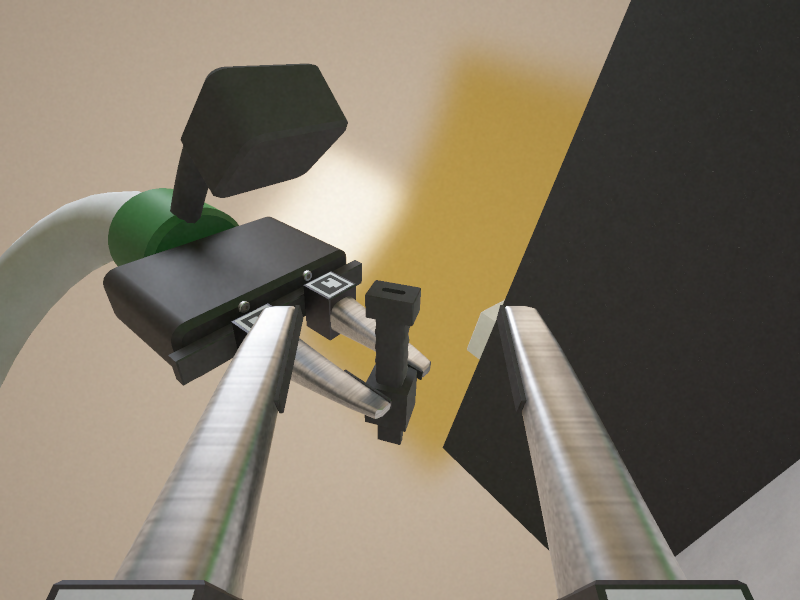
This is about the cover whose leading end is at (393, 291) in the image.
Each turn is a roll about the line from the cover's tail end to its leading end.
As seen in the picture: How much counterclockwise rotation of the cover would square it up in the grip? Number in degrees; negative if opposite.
-21
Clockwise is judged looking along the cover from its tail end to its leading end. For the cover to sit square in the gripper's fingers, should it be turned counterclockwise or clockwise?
counterclockwise
